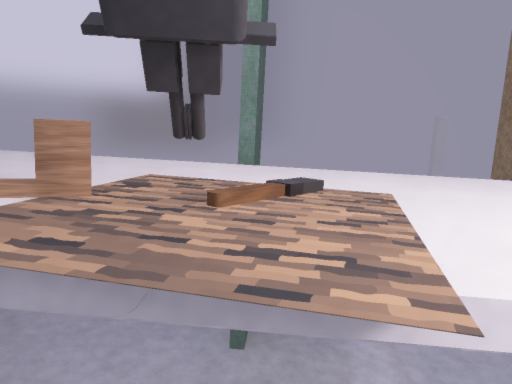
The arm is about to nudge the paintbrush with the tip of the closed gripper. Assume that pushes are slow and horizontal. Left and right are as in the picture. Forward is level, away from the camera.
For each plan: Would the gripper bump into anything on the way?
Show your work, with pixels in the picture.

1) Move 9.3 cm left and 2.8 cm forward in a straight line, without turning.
Path of the gripper's tip: (189, 135) to (72, 128)
Height above the table: 6.0 cm to 6.0 cm
Nothing is in the way.
Answer: No.
